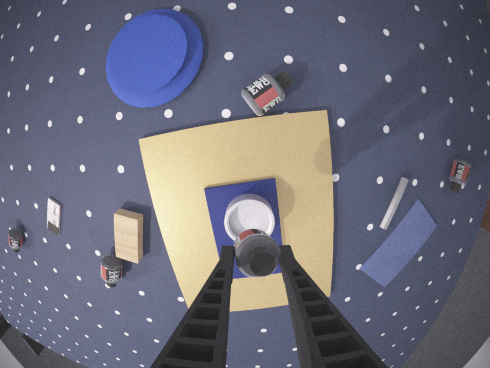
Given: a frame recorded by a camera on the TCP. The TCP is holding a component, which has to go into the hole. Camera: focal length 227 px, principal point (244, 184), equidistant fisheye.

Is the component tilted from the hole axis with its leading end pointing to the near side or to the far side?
Far side
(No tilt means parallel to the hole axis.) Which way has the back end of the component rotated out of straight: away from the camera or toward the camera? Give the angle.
Toward the camera, 17°
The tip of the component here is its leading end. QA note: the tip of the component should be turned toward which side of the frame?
Right
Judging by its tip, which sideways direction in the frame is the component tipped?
Left
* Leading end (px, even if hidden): (252, 247)
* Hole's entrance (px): (249, 223)
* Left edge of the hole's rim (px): (229, 224)
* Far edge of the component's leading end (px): (254, 262)
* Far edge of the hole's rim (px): (250, 241)
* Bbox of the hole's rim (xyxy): [229, 204, 270, 241]
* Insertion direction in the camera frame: [0.00, -0.26, 0.97]
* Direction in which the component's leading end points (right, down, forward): [-0.10, 0.05, 0.99]
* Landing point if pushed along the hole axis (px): (251, 221)
